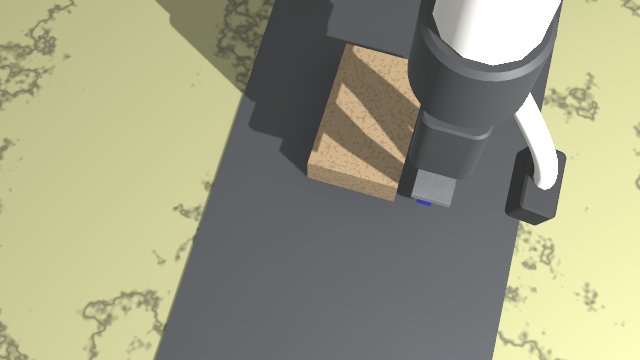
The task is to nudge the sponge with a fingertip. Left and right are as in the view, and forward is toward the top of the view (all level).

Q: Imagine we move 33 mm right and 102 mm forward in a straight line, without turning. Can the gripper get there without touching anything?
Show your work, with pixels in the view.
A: Path of the gripper's tip: [427, 190] to [464, 67]
Height above the table: 16 mm to 16 mm
Nothing is in the way.
Answer: Yes.
